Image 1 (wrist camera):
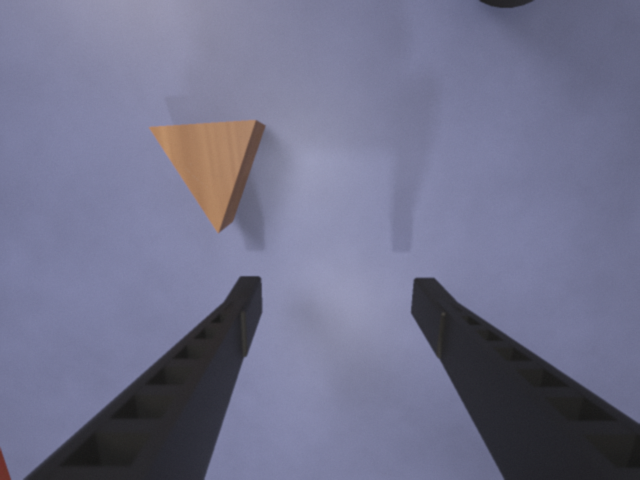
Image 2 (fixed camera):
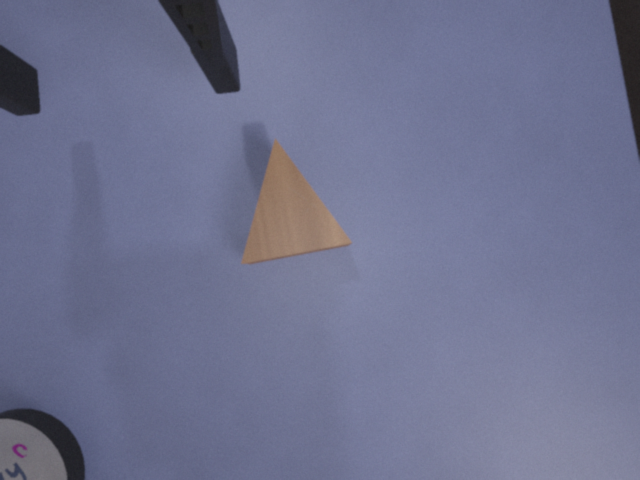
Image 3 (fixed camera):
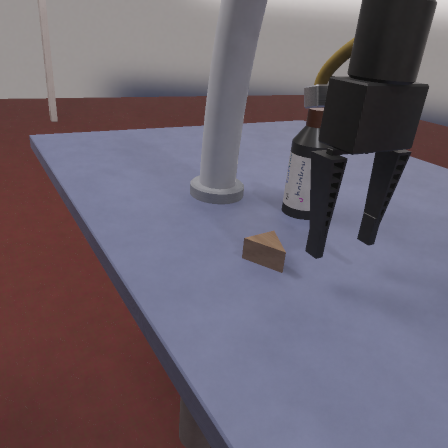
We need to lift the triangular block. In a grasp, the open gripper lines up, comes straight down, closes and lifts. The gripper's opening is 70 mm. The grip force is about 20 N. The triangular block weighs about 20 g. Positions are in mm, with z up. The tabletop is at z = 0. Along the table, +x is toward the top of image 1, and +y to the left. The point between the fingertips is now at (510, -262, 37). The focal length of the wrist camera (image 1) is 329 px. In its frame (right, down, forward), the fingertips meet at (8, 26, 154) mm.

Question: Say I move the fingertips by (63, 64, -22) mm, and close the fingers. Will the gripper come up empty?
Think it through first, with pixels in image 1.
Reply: Open fingertips: (130, 155) and (275, 156)
Their height above the table: 15 mm
Way in: clear.
The fingers overlap it by 13 mm from their tips.
Width at the pads: 42 mm
Once gripped, the pads press on it about 25° from head-on.
Weight: about 20 g
Center of mass: (217, 161), 3 mm horizontally from the middle of where it's gripped
The pads can hold that.
Answer: No.

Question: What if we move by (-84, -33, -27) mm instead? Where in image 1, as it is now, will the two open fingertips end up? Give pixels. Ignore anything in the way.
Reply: (330, 404) and (443, 404)

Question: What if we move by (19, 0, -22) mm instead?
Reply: (267, 243) and (402, 244)
